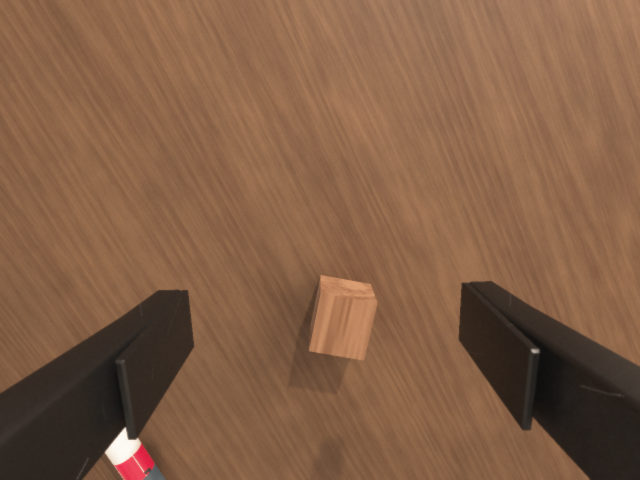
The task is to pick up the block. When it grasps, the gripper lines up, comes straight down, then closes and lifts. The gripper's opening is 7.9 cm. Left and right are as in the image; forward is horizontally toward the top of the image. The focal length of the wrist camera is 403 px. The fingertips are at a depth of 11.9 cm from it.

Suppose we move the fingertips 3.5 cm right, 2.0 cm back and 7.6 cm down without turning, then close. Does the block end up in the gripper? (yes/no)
no

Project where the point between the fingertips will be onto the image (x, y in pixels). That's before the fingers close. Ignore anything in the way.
(394, 287)

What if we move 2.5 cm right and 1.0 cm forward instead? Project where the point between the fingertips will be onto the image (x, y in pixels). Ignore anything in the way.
(413, 283)

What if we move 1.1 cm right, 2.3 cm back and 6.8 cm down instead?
(347, 299)

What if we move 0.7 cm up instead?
(325, 324)

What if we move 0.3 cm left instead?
(314, 314)

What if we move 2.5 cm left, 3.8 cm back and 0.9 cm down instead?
(249, 406)

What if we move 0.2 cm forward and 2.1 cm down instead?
(324, 285)

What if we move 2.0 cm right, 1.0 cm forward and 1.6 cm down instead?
(386, 265)

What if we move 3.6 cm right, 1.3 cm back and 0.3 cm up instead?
(448, 360)
